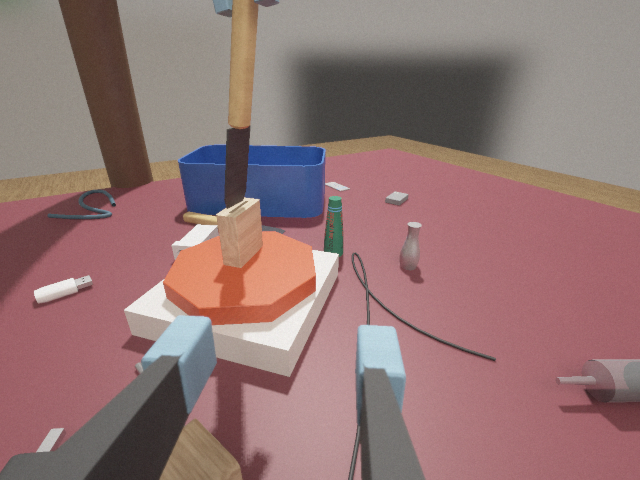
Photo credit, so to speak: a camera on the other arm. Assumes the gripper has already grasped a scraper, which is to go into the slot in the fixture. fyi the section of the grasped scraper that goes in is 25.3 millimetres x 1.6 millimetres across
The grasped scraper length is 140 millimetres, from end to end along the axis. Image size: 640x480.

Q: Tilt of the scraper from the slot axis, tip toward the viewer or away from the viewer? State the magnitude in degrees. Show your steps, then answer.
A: If it were straight, the scraper would be seen about 69° from end-on
It's seen about 64° from end-on
Its rear end leans 69 - 64 = 5° toward the viewer, so its tip points away from the viewer
So: away, 5 degrees
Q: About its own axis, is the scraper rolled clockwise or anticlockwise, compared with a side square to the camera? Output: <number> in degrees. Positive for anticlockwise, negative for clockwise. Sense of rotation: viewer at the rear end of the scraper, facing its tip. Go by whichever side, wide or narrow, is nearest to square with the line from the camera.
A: -34
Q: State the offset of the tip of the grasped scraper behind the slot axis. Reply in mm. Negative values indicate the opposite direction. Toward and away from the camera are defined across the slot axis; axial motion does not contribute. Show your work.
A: Tip at (235, 204), slot at (239, 206)
Gap along the axis ≈ 4.4 mm
Pushed straight in, it lands at (235, 210)
Its miss has a component of 3.0 px toward the viewer
Scale that way ≈ 0.47 px/mm
Offset = 3.0 / 0.47 = 6.4 mm
So: -6.4
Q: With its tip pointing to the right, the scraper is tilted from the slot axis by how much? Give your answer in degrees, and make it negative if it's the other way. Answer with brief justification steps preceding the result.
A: Tip at (235, 204)
50 mm back along its center line: (238, 138)
If it were straight, that would be at (227, 136)
The difference has a component of 10.9 px to the right
At about 1.49 px/mm, that's 10.9 / 1.49 = 7.3 mm
Its rear end leans asin(7.3 / 50) = 8° that way, so its tip points to the left
So: -8
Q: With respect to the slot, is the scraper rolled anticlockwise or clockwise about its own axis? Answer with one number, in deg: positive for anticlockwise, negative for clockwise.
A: -5
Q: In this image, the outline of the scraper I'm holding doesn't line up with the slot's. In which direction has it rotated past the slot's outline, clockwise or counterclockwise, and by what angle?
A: Clockwise, 5°.
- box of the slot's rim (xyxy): [228, 200, 248, 213]
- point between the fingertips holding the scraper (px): (247, 8)
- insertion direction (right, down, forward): [-0.01, 0.89, 0.46]
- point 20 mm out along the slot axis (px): (236, 182)
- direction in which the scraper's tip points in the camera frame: [-0.18, 0.85, 0.50]
